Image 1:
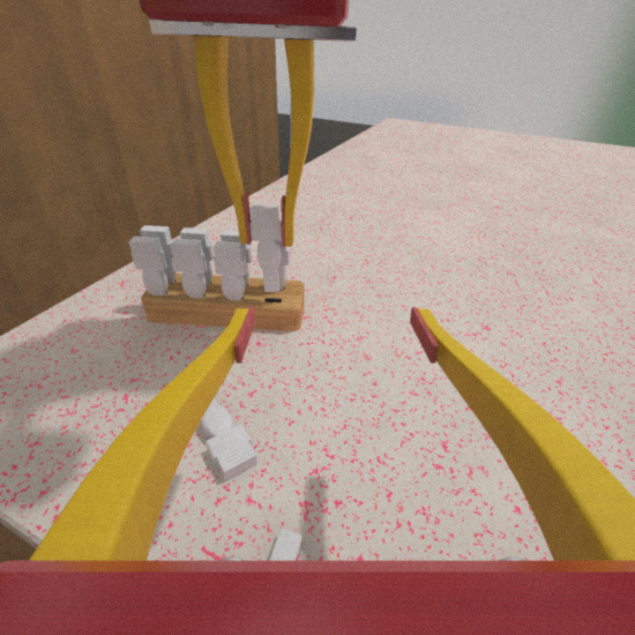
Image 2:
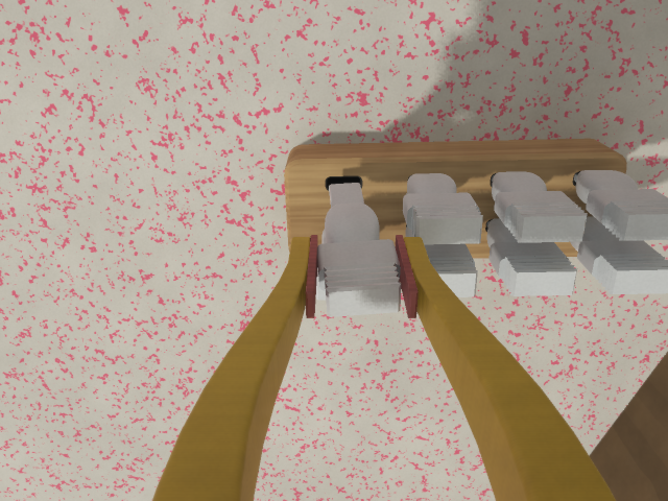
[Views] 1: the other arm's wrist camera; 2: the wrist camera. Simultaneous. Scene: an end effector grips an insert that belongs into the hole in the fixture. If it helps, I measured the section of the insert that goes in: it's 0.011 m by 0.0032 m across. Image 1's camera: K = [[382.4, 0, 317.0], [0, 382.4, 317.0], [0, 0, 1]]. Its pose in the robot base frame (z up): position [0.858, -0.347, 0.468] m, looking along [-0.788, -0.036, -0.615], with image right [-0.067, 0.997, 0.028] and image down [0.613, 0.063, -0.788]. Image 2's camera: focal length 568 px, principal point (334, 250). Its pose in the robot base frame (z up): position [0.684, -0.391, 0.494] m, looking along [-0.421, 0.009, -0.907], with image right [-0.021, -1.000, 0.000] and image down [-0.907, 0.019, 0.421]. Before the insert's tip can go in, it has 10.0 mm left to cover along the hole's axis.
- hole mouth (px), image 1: (273, 300)
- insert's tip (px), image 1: (272, 291)
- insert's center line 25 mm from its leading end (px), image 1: (269, 259)
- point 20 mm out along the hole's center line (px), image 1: (272, 278)
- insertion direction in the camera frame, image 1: [-0.03, 0.79, 0.62]
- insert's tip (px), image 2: (344, 187)
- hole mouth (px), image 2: (343, 183)
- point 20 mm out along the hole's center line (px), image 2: (344, 202)
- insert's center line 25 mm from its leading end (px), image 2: (350, 224)
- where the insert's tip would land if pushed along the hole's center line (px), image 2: (344, 178)
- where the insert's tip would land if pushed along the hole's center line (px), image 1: (272, 301)

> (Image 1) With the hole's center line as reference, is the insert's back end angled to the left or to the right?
left

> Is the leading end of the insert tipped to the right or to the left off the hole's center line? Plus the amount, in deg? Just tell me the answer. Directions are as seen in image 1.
2° right

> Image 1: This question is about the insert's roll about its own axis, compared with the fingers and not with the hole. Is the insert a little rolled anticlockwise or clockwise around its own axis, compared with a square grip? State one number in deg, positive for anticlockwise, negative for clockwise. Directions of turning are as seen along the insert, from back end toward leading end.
2

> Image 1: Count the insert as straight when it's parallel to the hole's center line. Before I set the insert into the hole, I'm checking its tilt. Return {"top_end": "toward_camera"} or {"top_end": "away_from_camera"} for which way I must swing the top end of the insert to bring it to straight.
{"top_end": "toward_camera"}

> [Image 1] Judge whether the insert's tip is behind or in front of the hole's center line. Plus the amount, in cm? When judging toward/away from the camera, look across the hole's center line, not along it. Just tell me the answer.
0.20 cm in front

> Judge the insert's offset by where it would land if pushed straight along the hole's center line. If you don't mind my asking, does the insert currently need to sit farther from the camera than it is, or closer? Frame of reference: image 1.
farther

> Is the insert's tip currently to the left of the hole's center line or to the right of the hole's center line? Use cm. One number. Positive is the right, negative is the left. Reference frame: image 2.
0.02
